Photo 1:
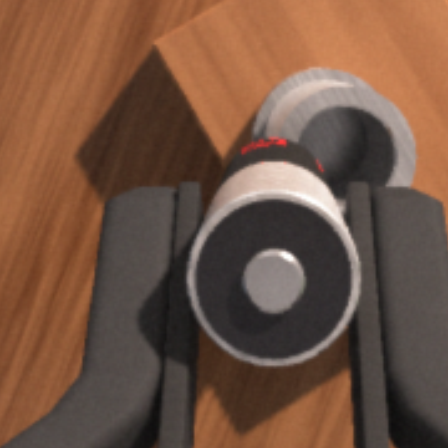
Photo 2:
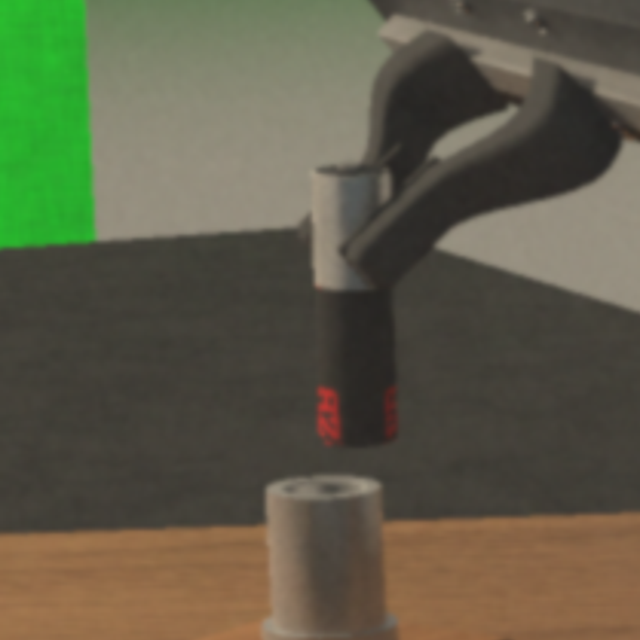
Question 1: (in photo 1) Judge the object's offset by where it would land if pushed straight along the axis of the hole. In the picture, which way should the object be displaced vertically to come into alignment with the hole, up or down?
Up
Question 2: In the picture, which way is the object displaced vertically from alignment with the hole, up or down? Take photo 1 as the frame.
Down
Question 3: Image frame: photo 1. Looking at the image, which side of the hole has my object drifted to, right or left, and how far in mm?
Left, 11.5 mm
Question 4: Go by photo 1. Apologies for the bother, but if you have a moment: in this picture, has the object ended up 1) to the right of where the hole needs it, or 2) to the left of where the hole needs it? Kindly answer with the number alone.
2
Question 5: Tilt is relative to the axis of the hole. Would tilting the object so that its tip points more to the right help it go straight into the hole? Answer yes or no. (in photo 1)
no
